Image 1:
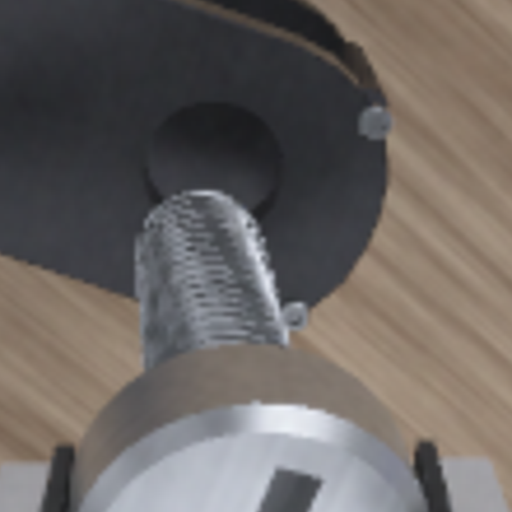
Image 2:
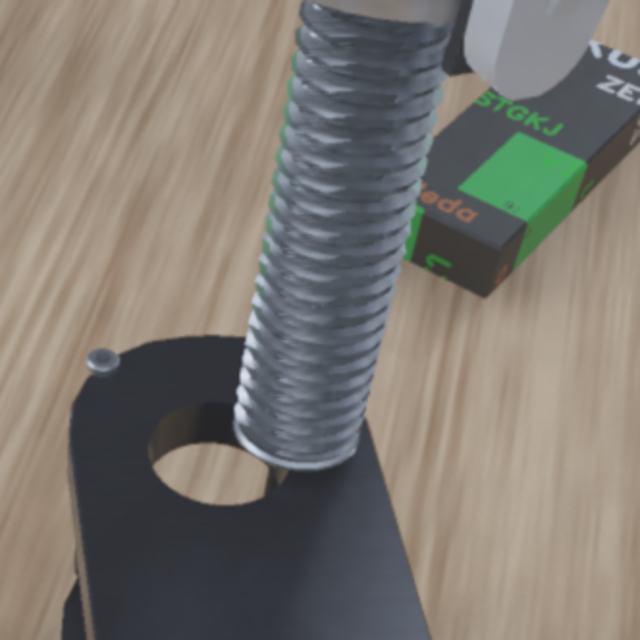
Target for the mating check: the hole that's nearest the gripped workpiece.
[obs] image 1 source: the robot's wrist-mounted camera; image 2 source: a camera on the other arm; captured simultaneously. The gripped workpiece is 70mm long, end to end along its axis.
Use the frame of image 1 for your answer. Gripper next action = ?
Swing the gripped workpiece's tail end 5 degrees left and 3 degrees towards the camera, pivoting on its tip. Move the gripped workpiece 1 mm right and 10 mm towards the camera. Then push it straight in.
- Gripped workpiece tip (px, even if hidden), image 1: [198, 246]
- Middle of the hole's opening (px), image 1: [213, 170]
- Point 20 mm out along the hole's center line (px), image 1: [210, 219]
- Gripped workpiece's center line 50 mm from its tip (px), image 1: [233, 452]
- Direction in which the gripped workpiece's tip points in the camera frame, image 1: [-0.10, -0.50, 0.86]
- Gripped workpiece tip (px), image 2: [295, 433]
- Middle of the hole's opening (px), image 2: [219, 452]
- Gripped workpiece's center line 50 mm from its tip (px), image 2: [376, 30]
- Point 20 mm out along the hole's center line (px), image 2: [239, 324]
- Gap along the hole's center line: 1 mm
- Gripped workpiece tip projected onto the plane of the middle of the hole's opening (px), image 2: [293, 439]
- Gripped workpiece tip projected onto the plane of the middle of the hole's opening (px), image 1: [198, 243]
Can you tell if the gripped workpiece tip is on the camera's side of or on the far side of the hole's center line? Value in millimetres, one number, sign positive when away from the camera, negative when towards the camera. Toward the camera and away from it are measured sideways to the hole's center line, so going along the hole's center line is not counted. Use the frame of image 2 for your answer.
4
